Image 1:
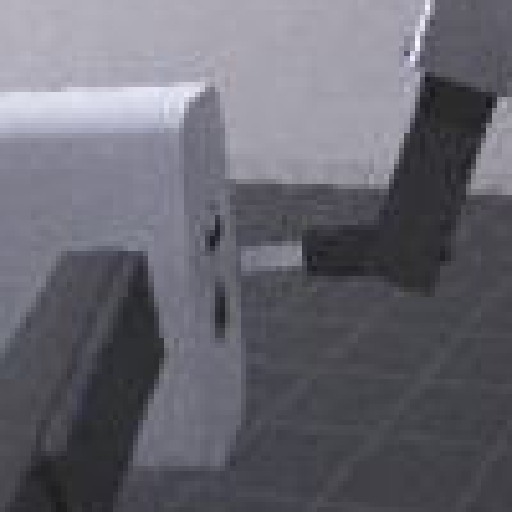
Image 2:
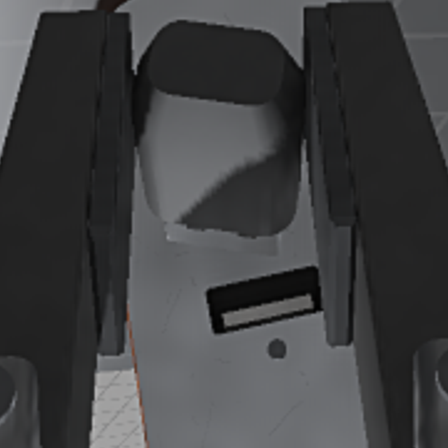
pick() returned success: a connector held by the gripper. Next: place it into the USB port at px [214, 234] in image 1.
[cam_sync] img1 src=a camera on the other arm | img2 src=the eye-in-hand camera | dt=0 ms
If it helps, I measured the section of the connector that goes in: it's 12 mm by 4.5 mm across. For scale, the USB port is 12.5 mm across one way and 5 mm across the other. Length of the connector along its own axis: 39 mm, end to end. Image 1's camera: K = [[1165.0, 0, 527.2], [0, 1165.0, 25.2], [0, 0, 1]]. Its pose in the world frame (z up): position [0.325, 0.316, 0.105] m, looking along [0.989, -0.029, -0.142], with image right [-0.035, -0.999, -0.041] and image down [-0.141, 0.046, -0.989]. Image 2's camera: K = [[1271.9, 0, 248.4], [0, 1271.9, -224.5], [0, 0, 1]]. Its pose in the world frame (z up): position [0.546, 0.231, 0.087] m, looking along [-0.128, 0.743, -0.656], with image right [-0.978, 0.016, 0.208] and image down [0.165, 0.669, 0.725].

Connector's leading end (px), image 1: [246, 261]
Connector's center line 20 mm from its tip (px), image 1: [351, 251]
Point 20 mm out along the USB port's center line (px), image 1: [322, 229]
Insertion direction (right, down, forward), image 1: [-1.00, 0.05, -0.03]
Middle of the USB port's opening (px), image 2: [266, 299]
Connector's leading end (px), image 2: [225, 228]
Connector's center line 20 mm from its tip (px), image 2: [221, 153]
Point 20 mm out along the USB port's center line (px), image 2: [264, 223]
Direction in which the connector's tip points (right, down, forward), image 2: [0.01, 0.63, 0.77]
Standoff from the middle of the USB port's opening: 4.8 mm
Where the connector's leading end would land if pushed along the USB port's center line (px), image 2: [227, 246]
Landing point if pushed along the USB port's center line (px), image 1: [220, 262]

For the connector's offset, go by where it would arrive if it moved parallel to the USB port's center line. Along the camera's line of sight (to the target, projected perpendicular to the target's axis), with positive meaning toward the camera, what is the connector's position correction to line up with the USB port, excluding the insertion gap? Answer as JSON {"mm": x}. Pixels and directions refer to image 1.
{"mm": 4.9}

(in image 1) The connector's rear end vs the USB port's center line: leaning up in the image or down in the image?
Up

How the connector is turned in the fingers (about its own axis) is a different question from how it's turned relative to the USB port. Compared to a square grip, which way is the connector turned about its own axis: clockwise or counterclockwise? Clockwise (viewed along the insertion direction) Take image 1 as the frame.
Clockwise

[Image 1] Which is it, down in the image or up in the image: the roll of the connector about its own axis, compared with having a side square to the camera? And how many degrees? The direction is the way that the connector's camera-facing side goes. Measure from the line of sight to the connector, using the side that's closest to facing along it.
Can't tell exactly from this view: probably between 31° up and 6° down. A closer look or another angle would help.

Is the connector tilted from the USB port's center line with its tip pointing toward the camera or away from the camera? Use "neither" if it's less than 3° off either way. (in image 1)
neither

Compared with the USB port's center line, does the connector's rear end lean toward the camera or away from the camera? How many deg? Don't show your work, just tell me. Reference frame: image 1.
Toward, 1°

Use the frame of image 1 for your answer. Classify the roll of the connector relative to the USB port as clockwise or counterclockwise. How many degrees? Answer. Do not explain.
Clockwise, 21°

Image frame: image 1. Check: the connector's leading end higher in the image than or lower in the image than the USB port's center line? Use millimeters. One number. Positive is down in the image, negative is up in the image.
5.3

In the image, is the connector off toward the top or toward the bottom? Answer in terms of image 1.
Bottom
